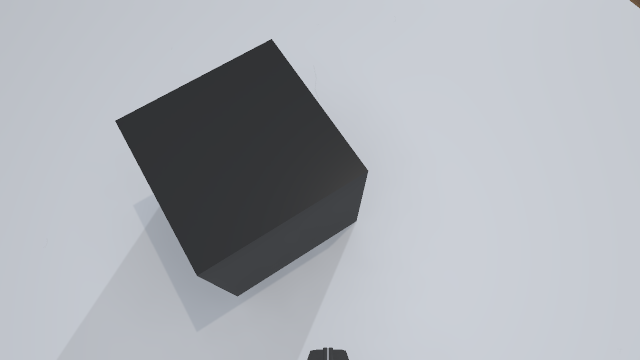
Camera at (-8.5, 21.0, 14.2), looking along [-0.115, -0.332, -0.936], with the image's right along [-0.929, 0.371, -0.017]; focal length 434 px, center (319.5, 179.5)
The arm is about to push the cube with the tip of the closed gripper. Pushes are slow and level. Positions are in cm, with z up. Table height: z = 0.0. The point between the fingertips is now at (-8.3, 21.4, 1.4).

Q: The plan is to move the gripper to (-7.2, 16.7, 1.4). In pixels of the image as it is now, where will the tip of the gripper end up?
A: (237, 220)

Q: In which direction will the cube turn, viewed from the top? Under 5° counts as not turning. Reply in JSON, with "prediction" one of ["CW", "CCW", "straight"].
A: {"prediction": "CW"}

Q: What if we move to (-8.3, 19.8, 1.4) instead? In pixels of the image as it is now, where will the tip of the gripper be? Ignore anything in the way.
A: (307, 304)
